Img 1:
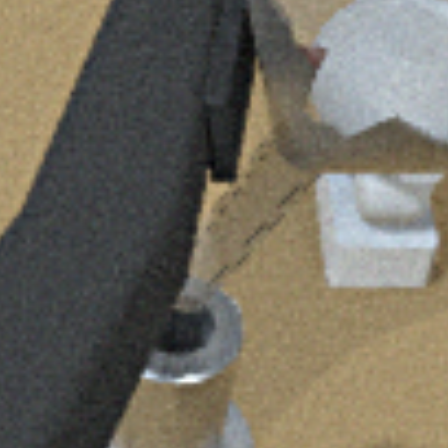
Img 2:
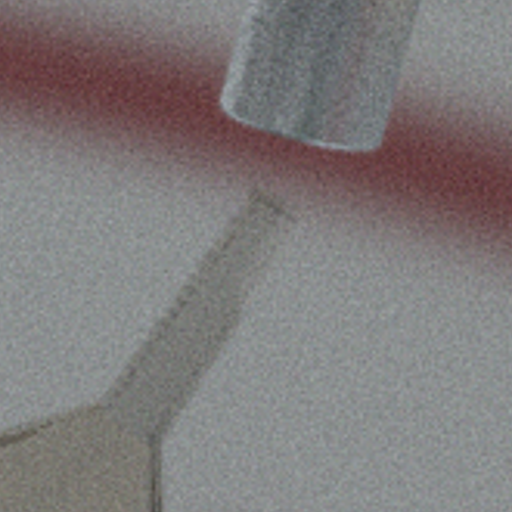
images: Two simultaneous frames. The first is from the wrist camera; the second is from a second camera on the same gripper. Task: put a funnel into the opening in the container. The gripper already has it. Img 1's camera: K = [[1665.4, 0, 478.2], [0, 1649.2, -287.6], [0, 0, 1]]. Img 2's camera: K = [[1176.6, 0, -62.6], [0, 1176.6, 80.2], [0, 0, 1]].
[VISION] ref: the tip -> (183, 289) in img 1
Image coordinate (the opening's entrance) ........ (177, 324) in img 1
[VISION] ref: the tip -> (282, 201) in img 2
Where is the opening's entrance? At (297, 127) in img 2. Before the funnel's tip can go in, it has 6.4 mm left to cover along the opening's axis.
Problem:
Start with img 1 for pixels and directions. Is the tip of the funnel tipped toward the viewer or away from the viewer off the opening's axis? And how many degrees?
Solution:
away, 3°
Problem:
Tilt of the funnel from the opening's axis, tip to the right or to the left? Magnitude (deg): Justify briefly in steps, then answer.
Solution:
Tip at (183, 289)
30 mm back along its center line: (337, 101)
If it were straight, that would be at (225, 58)
The difference has a component of 118.2 px to the right
At about 11.23 px/mm, that's 118.2 / 11.23 = 10.5 mm
Its back end leans asin(10.5 / 30) = 20° that way, so its tip points to the left
So: left, 20°
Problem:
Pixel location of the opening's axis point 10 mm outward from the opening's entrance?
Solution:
(189, 254)
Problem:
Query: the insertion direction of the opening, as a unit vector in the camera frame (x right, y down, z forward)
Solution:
[-0.21, 0.86, 0.47]
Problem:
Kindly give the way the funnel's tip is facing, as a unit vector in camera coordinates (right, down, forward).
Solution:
[-0.54, 0.72, 0.44]
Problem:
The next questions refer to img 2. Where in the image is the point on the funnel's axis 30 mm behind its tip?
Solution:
(90, 479)
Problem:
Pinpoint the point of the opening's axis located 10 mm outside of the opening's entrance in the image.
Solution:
(267, 236)
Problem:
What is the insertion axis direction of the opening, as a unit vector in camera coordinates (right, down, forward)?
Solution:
[0.20, -0.96, -0.20]
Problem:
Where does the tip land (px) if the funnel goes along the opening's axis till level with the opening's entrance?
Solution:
(301, 130)
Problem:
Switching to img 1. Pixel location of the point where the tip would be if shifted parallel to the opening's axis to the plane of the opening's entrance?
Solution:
(175, 334)
